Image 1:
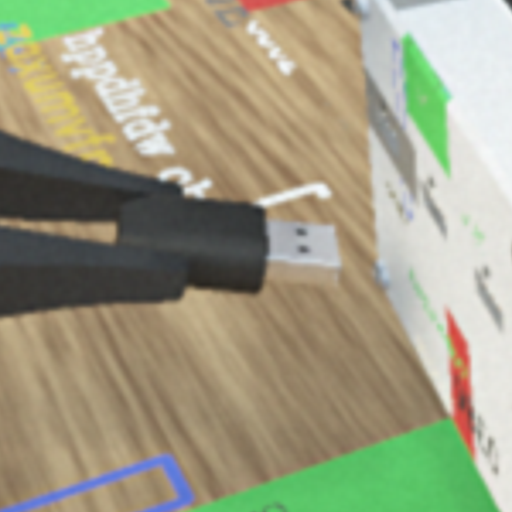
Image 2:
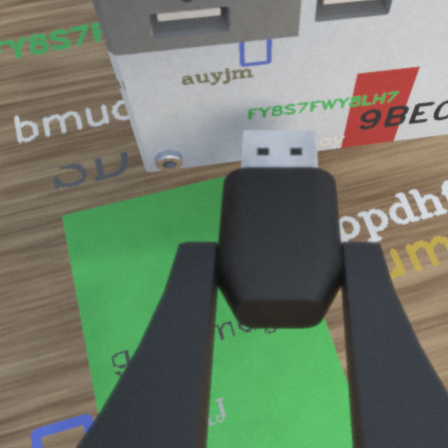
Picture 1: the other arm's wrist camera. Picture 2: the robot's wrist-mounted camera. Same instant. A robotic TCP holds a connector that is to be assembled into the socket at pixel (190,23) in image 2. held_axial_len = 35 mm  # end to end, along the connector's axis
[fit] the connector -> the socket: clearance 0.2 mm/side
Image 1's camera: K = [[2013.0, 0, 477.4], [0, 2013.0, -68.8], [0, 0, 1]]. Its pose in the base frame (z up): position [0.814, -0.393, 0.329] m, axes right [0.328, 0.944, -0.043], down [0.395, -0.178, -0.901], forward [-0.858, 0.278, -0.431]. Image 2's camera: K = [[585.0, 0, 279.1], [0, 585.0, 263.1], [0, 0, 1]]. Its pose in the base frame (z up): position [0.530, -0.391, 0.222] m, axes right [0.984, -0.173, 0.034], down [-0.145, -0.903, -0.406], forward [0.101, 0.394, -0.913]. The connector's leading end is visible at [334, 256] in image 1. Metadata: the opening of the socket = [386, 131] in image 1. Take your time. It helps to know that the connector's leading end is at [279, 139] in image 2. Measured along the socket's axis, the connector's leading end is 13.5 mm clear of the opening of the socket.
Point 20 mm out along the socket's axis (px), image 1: [271, 155]
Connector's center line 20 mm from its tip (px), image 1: [213, 244]
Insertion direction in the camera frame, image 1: [0.94, -0.18, 0.28]
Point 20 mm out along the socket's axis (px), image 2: [206, 128]
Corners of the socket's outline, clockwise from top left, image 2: [146, 14], [229, 6], [231, 31], [152, 39]
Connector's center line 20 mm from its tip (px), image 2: [279, 227]
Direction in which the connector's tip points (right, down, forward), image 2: [0.00, -0.78, 0.63]
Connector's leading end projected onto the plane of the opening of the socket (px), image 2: [266, 77]
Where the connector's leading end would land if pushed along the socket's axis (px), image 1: [412, 238]
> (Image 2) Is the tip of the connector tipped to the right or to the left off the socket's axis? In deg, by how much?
9° right
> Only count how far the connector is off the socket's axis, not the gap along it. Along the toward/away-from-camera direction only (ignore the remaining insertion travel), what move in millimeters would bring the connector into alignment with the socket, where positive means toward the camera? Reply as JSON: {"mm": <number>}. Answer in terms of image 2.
{"mm": 15.1}
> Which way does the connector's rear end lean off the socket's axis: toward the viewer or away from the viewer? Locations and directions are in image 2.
Toward
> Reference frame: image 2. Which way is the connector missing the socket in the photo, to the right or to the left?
It's missing it to the right.
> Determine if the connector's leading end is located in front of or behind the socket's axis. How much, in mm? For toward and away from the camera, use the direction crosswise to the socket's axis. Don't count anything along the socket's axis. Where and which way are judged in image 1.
2.3 mm in front
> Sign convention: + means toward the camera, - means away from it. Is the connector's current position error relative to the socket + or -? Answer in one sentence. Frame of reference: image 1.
The error is +.
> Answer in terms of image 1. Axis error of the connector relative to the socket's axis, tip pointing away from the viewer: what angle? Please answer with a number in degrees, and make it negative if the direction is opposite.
0
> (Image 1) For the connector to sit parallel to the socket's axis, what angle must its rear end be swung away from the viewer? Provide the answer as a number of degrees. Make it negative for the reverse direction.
0
